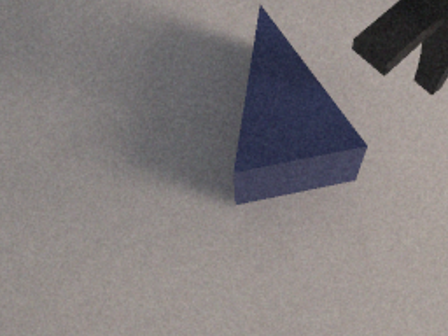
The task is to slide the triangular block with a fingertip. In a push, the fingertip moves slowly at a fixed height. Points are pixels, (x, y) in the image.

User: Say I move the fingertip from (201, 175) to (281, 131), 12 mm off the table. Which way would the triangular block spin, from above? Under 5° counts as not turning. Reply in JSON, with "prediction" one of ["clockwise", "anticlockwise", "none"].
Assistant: {"prediction": "anticlockwise"}
